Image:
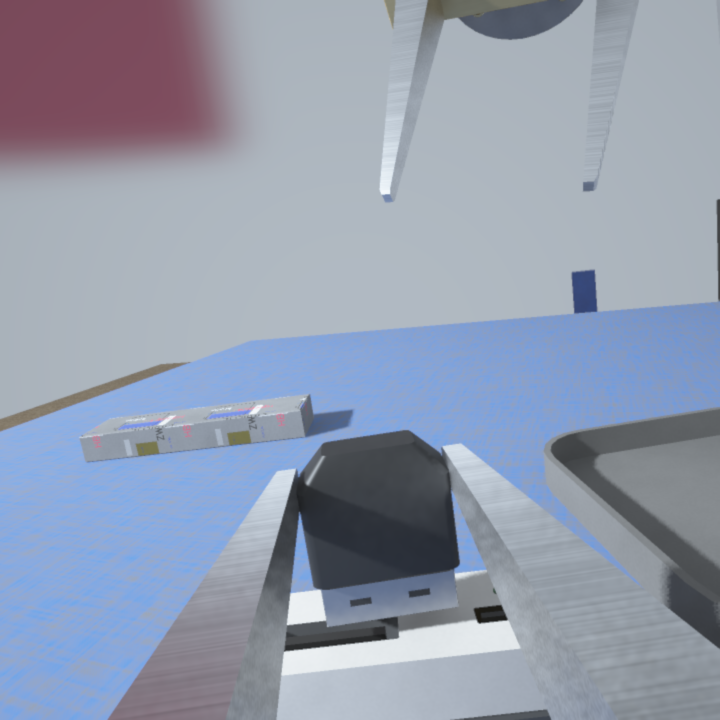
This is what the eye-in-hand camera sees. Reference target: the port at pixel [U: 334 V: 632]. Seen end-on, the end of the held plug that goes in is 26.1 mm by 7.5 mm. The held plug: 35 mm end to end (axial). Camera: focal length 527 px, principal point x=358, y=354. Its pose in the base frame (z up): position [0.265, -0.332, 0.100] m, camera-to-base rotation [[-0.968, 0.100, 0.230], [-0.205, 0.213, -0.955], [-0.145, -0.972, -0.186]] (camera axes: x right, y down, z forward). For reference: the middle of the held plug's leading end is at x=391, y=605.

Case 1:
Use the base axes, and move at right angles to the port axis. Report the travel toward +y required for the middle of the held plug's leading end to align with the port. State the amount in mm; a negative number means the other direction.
2.6

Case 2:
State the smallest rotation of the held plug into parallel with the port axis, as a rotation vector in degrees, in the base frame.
[0, 0, 0]
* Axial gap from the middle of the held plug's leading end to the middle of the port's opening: 4.3 mm
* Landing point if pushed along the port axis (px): x=394, y=624

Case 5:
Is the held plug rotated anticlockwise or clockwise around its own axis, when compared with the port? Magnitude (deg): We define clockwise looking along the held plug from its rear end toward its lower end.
3° anticlockwise

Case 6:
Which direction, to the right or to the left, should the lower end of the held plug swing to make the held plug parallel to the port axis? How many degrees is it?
0°

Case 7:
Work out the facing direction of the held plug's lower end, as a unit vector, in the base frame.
[0.00, 0.00, -1.00]
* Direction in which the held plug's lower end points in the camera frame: [0.14, 0.97, 0.19]
